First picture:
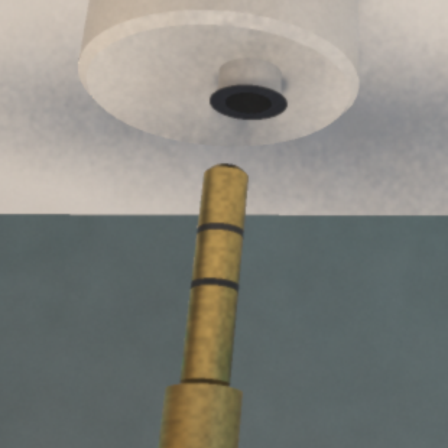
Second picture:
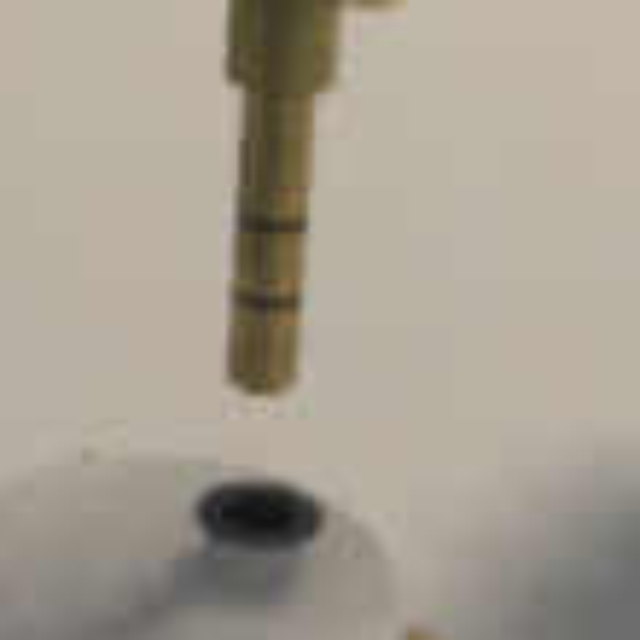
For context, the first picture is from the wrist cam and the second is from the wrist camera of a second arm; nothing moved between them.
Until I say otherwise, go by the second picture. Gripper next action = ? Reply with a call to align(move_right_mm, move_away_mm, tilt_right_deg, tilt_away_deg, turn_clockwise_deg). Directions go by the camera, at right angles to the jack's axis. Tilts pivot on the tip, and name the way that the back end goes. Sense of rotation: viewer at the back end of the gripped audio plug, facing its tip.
align(0.8, -2.9, 1, -1, 0)
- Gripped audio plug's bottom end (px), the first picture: (226, 169)
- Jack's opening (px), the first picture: (248, 102)
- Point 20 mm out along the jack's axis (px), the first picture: (240, 230)
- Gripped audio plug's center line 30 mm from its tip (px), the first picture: (204, 391)
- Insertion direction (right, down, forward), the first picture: [0.00, -0.87, 0.50]
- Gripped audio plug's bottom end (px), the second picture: (260, 385)
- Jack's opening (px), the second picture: (258, 515)
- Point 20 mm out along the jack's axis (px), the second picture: (275, 319)
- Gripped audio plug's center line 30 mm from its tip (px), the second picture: (280, 75)
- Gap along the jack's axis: 11.7 mm
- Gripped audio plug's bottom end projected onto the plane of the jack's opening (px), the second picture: (251, 497)
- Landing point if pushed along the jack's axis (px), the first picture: (232, 96)
